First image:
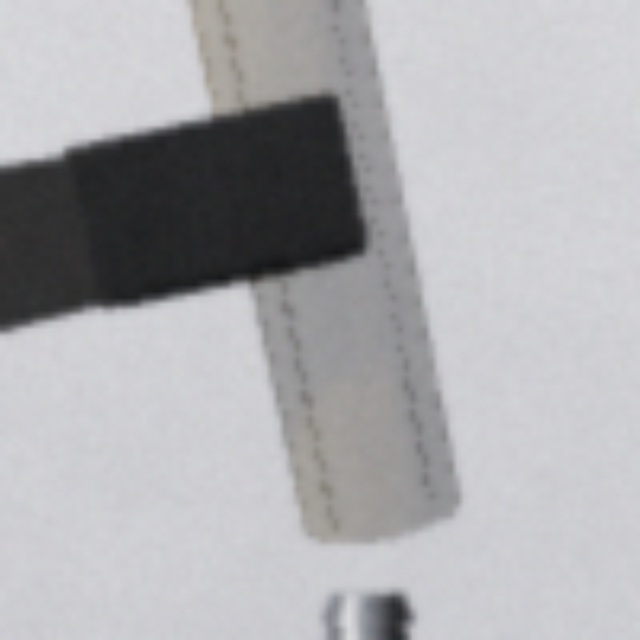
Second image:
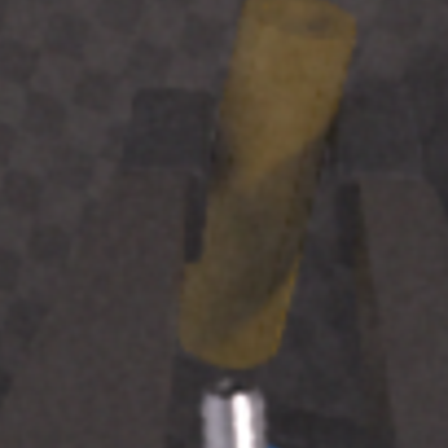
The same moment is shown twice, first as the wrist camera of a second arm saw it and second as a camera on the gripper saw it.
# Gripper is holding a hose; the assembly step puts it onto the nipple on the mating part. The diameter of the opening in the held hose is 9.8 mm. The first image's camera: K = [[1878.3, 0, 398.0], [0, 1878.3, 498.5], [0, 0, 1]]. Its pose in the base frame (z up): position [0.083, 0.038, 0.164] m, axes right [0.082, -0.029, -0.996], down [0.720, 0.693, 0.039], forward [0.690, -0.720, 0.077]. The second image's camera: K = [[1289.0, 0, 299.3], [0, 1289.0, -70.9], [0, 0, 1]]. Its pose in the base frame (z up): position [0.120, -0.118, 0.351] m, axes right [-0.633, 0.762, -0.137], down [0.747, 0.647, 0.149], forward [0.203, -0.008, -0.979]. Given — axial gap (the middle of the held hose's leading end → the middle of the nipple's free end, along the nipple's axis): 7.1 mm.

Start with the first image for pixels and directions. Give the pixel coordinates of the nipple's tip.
x=367, y=592

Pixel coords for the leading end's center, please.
x=383, y=517

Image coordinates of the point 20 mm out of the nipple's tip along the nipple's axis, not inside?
x=365, y=382

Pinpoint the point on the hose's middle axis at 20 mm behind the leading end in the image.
x=341, y=315

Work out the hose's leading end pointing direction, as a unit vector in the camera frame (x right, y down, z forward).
[0.19, 0.94, 0.29]

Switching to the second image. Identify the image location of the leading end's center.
x=226, y=334

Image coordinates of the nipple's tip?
x=230, y=386

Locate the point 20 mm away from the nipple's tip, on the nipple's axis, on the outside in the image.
x=220, y=252

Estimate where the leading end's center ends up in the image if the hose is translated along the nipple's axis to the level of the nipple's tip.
x=229, y=381

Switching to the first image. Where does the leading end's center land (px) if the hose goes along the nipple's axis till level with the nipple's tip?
x=384, y=591

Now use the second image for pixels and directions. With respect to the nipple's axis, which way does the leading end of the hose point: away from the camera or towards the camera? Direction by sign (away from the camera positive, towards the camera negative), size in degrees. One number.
13.4

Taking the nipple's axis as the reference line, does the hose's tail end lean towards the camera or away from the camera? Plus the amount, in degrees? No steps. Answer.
13.4° towards

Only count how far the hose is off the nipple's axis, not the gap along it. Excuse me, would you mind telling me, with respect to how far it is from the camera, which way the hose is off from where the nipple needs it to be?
Too far from the camera

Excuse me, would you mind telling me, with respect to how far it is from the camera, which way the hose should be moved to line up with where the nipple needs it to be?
Nearer the camera

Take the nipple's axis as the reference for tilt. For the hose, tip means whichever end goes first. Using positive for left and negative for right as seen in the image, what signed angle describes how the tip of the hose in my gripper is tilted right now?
14.9°

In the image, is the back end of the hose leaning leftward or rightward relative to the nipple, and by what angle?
Rightward, 14.9°
